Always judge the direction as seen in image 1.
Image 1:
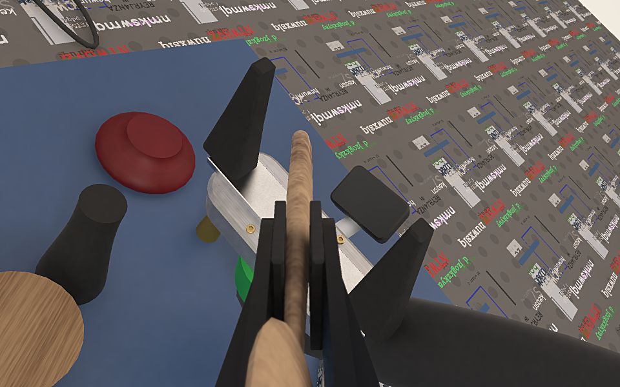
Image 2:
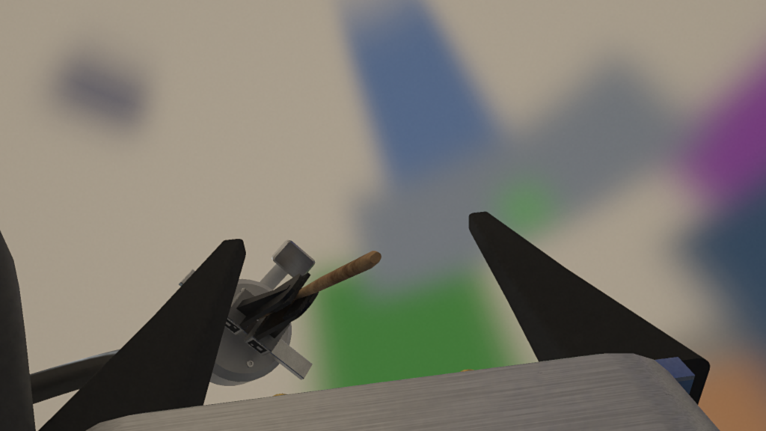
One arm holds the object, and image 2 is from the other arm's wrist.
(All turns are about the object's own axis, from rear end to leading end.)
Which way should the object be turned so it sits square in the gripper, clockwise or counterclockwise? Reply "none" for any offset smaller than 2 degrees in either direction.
Clockwise
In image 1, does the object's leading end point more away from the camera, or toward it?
Away
